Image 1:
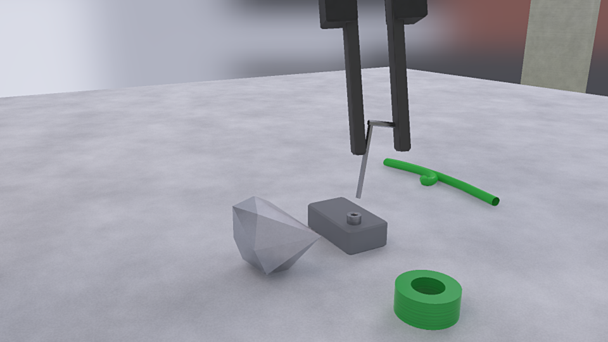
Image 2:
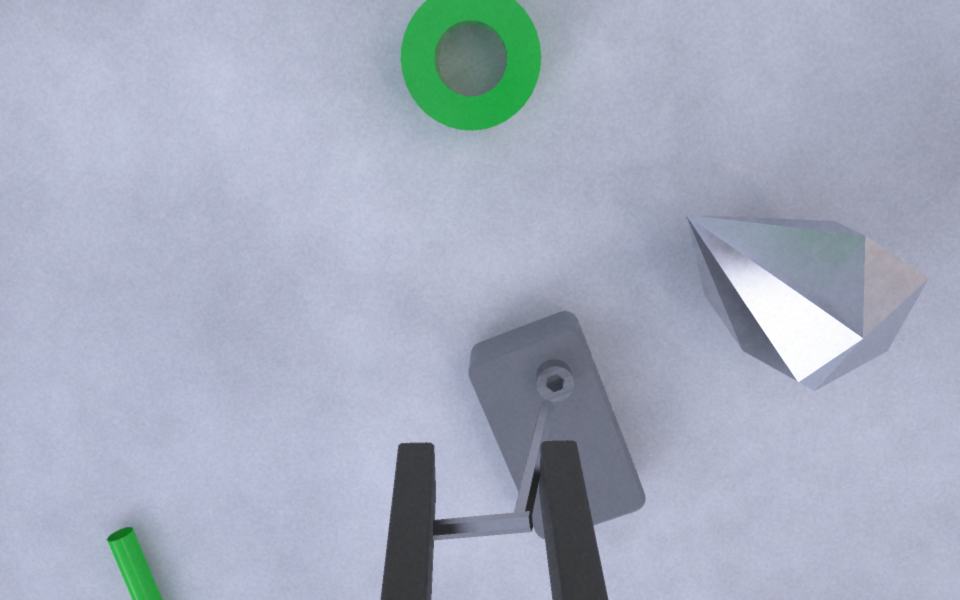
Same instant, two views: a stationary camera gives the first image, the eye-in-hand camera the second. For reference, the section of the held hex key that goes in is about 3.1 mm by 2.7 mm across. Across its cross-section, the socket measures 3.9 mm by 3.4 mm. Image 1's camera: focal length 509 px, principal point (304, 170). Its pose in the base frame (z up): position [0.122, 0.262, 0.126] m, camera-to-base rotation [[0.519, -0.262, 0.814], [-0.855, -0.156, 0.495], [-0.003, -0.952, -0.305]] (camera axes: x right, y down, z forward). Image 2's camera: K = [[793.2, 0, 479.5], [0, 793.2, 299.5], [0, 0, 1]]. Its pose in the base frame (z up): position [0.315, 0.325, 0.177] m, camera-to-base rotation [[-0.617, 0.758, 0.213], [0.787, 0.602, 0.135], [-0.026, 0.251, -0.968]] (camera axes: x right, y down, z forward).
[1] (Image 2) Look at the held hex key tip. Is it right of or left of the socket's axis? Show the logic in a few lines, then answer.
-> Leading end at (547, 406), socket at (555, 384)
Gap along the axis ≈ 9.1 mm
Pushed straight in, it lands at (544, 389)
Its miss has a component of 11.5 px left
Scale that way ≈ 4.73 px/mm
Offset = 11.5 / 4.73 = 2.4 mm
Answer: Left
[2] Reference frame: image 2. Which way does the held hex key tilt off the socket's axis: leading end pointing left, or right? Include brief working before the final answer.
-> Leading end at (547, 406)
30 mm back along its center line: (529, 484)
If it were straight, that would be at (557, 475)
The difference has a component of 29.1 px left
At about 6.06 px/mm, that's 29.1 / 6.06 = 4.8 mm
Its rear end leans asin(4.8 / 30) = 9° that way, so its leading end points right
Answer: Right
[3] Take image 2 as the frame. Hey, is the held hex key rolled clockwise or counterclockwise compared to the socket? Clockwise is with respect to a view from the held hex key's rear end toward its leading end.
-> Clockwise
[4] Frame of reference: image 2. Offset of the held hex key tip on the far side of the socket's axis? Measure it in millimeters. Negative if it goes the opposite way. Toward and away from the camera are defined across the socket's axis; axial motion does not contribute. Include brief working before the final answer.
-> Image 2: leading end at (547, 406), socket at (555, 384)
Image 1: leading end at (358, 197), socket at (354, 214)
Let g be the gap along the axis, d the offset away from image 2's camera, and s the offset to the right in image 2
s ≈ -2.4 mm
In image 2 it looks 4.0 mm out along the axis: 0.36 g + 0.93 d + 0.02 s = 4.0
In image 1 it looks 9.1 mm out along the axis: 0.92 g + 0.35 d - 0.15 s = 9.1
Solving: g = 9.2 mm, d = 0.8 mm
Answer: 0.8
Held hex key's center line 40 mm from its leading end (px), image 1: (370, 124)
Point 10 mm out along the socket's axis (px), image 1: (354, 197)
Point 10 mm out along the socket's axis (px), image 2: (558, 402)
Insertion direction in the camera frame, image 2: [0.03, -0.25, 0.97]
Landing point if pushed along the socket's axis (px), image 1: (357, 213)
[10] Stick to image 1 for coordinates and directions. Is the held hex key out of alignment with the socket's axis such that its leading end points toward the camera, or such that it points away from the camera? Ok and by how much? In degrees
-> Toward, 5°
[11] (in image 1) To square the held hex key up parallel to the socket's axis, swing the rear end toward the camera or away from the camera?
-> Toward
